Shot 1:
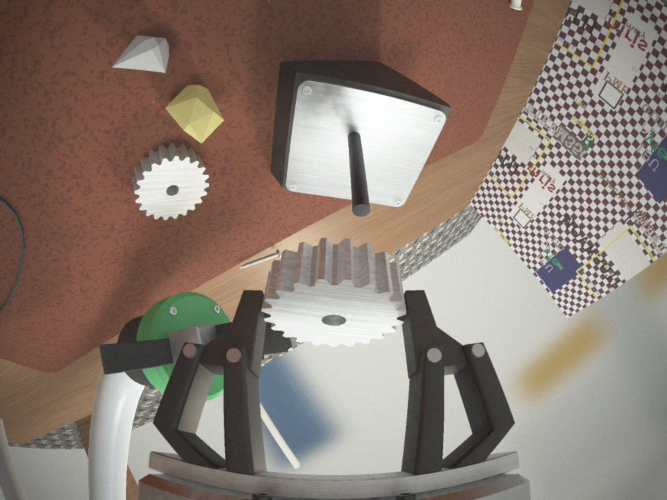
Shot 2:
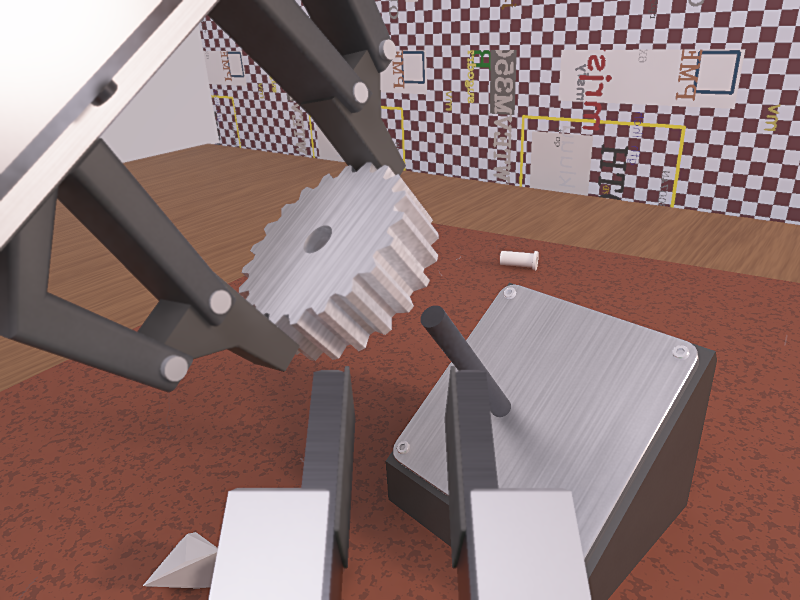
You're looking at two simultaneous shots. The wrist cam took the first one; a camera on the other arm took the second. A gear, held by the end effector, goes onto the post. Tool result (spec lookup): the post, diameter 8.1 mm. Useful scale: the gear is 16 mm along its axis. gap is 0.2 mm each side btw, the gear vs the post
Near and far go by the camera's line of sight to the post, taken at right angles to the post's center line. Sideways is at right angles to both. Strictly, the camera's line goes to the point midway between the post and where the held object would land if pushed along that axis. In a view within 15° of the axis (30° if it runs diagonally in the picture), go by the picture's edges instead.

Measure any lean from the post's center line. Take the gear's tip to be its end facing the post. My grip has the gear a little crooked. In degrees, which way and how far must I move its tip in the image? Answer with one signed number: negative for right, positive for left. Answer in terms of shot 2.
4°
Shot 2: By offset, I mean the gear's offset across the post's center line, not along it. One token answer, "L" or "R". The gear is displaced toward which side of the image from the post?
L
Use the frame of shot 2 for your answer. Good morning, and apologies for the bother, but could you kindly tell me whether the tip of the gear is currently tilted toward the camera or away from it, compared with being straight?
Toward
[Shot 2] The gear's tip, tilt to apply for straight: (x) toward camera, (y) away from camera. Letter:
y
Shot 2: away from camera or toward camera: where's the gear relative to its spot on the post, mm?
toward camera, 6.7 mm
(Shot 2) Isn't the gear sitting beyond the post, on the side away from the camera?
No
